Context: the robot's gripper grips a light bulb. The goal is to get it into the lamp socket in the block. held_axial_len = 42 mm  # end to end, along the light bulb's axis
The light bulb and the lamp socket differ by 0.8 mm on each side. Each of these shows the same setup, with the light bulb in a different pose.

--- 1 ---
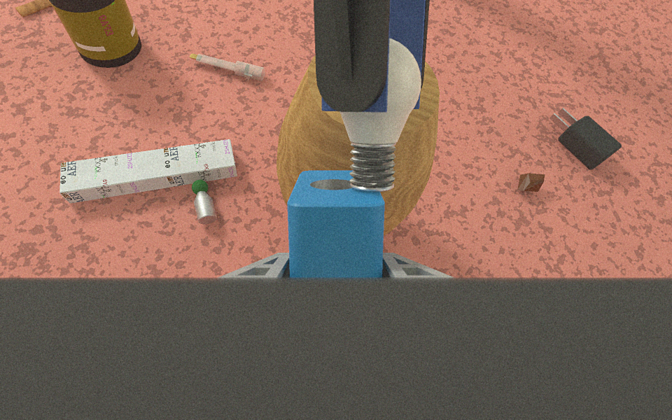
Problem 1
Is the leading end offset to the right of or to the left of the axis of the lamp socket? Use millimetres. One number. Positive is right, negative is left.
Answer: 11.9

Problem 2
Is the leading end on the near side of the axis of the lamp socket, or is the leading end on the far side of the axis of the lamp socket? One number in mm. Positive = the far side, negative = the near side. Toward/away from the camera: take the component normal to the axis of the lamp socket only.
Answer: -5.7

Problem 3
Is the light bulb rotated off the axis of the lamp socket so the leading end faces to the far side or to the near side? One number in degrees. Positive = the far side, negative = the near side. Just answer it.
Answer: 0.2

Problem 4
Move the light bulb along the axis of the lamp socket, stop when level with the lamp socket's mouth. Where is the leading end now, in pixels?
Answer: (371, 188)

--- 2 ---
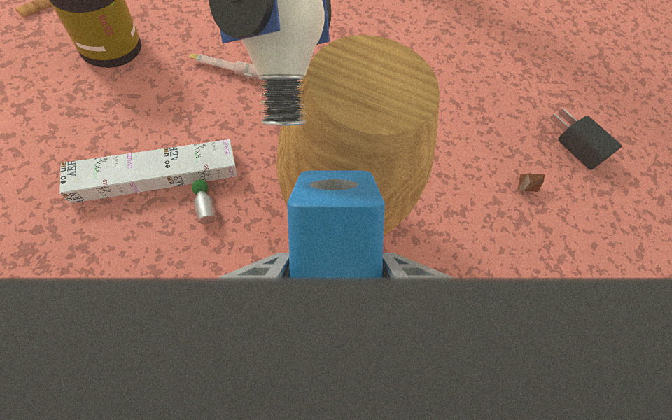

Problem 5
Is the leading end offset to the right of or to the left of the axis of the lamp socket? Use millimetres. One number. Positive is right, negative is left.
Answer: -15.3

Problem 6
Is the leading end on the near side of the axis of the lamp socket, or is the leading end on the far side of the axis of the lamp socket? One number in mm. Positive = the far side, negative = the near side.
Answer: -1.0

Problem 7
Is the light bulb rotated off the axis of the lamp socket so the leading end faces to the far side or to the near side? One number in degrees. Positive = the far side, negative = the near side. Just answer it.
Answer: 0.3

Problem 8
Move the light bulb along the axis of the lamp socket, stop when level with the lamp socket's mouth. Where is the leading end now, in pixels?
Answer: (286, 185)

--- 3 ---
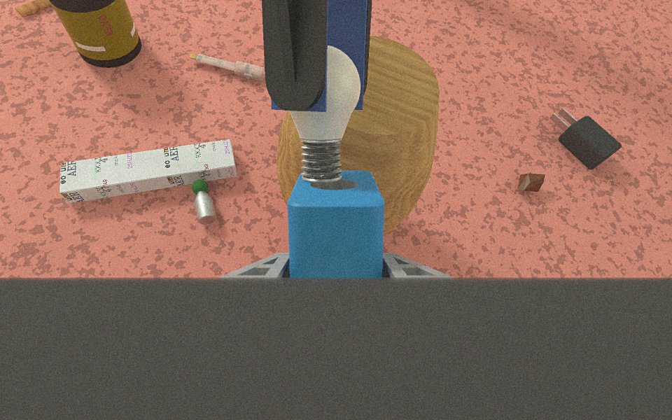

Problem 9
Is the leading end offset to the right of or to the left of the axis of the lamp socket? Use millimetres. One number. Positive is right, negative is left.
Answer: -4.1

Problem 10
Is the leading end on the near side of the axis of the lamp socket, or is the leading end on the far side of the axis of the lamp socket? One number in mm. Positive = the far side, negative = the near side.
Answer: 7.6

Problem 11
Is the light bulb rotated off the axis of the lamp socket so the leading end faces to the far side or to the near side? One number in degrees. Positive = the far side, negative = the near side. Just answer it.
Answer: 0.0

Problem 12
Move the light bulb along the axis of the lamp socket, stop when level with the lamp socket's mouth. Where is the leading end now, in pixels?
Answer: (321, 179)

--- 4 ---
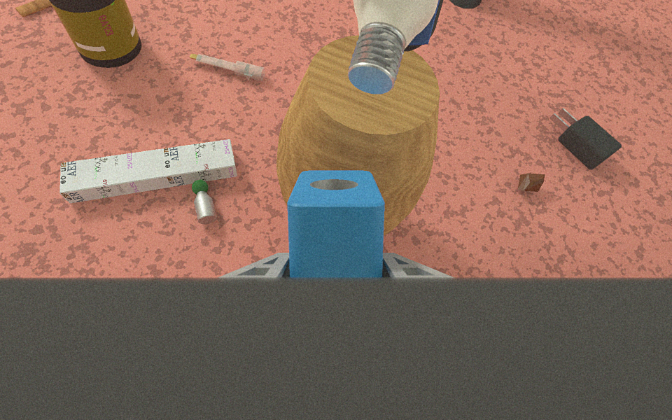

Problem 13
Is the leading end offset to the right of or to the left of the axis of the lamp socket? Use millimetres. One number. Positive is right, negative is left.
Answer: 10.6

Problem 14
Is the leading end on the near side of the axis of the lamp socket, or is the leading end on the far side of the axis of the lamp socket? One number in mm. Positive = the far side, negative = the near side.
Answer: -7.2

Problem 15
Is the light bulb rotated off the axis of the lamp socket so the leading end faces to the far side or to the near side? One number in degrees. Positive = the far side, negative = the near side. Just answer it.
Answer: -32.0

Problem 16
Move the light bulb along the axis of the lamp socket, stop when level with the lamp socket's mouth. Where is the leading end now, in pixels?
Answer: (367, 189)
